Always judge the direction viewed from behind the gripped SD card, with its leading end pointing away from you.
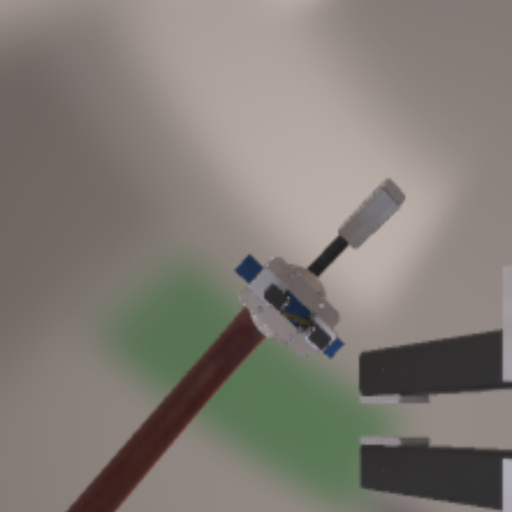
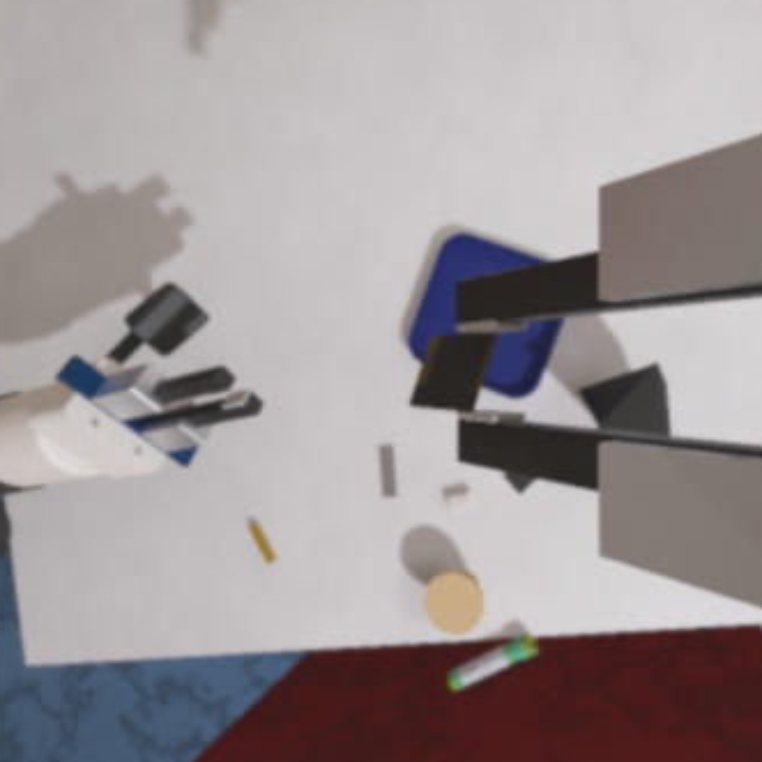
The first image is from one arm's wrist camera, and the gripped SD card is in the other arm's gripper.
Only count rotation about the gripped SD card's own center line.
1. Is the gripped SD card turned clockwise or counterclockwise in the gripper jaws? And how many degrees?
clockwise, 21 deg

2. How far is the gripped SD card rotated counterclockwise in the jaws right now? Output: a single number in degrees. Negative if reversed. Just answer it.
-21

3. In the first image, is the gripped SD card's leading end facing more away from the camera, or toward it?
toward
